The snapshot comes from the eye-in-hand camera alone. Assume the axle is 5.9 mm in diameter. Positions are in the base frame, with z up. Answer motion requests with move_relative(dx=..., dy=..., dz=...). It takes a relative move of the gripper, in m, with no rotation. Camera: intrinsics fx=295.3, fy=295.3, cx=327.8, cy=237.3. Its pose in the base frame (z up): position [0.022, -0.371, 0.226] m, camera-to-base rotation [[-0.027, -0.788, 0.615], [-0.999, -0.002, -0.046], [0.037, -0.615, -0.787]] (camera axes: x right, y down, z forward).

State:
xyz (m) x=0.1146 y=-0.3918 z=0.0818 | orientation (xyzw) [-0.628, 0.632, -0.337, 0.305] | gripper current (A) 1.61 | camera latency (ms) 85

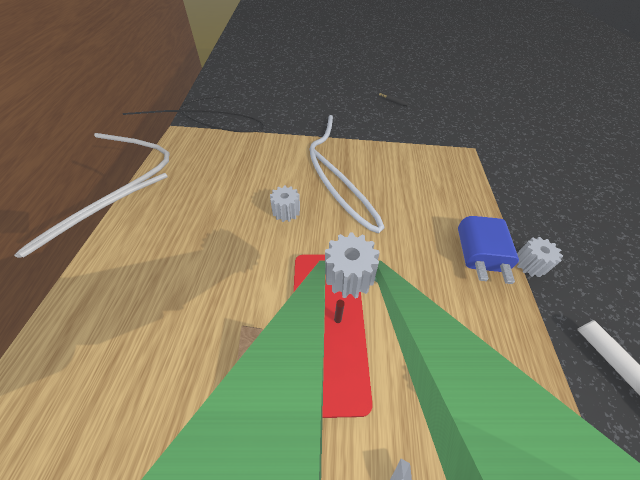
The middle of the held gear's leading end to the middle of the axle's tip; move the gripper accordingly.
move_relative(dx=0.0028, dy=0.0023, dz=-0.0420)
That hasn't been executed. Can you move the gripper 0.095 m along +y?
move_relative(dx=0.0000, dy=0.0950, dz=0.0000)
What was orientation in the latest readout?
[-0.628, 0.632, -0.337, 0.305]
